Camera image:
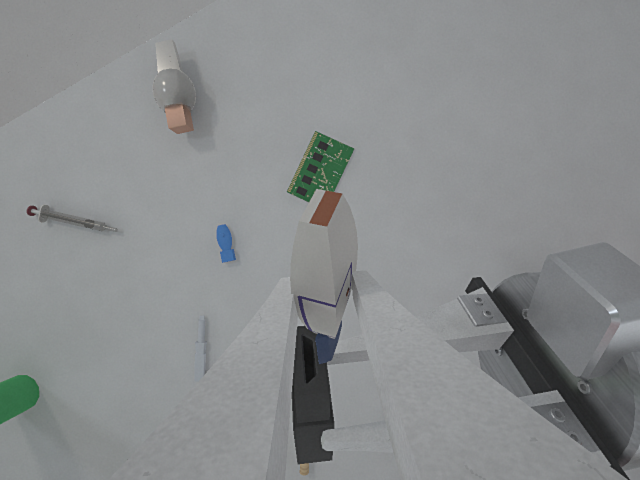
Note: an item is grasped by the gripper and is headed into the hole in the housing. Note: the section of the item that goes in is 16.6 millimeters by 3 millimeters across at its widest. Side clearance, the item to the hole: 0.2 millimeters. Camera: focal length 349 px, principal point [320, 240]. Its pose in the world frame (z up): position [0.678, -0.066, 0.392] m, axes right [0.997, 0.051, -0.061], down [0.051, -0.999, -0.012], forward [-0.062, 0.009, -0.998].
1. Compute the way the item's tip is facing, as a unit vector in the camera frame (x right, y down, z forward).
[0.06, 0.68, 0.73]

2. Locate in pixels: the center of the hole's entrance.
[309, 356]

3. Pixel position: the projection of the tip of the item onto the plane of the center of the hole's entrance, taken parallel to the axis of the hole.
[332, 350]

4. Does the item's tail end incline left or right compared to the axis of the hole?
left

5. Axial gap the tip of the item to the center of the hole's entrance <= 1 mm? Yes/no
yes

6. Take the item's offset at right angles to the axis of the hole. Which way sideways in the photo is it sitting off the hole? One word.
right

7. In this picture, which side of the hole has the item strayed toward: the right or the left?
It has strayed toward the right.

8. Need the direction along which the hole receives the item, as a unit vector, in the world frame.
[0.00, -0.75, -0.66]

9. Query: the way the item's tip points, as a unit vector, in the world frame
[0.05, -0.67, -0.74]

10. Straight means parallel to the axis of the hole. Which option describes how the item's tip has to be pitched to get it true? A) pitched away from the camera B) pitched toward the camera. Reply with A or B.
B

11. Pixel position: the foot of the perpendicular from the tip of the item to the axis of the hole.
[309, 355]

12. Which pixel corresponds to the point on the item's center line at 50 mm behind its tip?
[324, 246]

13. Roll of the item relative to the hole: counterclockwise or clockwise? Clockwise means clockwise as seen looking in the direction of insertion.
clockwise

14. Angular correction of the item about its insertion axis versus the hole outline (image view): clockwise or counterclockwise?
counterclockwise

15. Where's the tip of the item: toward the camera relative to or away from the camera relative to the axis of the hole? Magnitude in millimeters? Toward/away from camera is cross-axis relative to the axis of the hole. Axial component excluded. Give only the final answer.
away, 2.3 mm

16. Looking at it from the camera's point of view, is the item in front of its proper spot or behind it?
behind

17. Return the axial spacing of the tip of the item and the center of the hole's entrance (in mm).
0.8 mm
